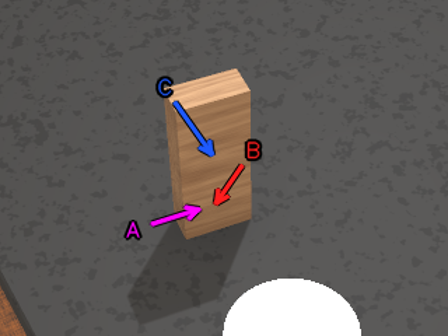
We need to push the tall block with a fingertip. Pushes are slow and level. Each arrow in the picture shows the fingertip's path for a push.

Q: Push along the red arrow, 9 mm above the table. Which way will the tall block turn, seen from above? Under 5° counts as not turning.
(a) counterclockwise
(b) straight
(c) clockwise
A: c
